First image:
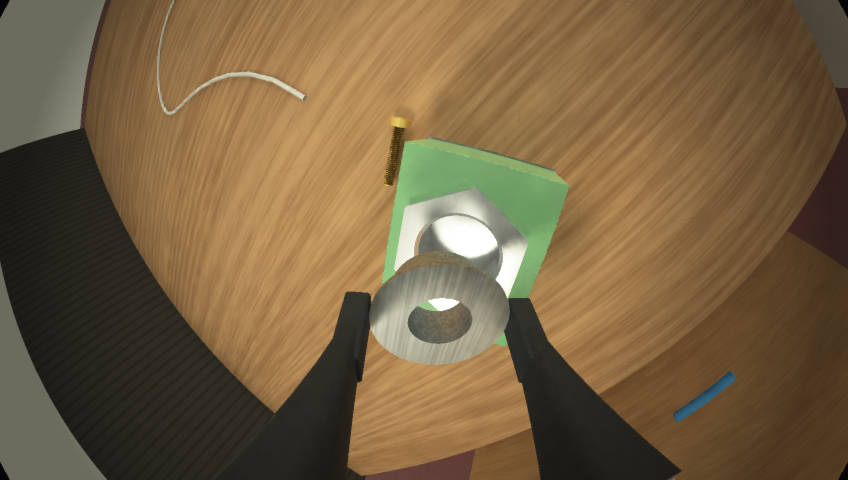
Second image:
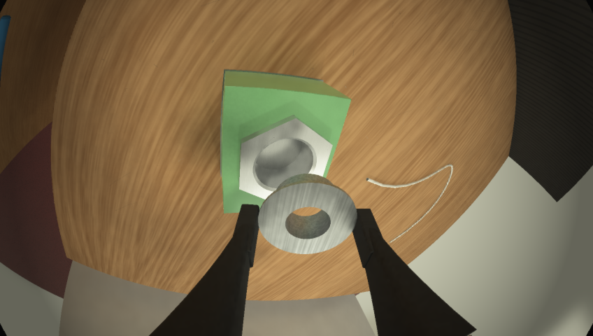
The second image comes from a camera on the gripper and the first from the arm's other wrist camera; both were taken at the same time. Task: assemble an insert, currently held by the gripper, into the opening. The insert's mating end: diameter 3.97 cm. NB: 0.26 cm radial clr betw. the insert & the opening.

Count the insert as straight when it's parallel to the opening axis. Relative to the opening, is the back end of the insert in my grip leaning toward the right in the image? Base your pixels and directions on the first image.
Yes
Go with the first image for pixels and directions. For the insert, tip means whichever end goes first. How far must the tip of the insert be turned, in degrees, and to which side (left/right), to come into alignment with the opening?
18 degrees, right
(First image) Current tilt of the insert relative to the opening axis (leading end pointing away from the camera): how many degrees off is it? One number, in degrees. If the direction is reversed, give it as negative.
-3
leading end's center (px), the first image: (437, 290)
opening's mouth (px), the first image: (457, 256)
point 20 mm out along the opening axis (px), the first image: (450, 273)
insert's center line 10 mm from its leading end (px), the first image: (438, 305)
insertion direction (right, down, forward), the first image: [0.27, -0.35, 0.90]
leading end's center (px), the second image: (306, 201)
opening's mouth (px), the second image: (285, 167)
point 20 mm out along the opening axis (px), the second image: (293, 184)
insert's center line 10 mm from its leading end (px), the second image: (307, 212)
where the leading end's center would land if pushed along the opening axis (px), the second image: (289, 166)
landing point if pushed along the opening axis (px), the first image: (452, 256)
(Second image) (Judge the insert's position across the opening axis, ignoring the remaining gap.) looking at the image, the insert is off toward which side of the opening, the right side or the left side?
the right side
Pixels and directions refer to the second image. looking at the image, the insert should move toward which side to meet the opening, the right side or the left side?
the left side
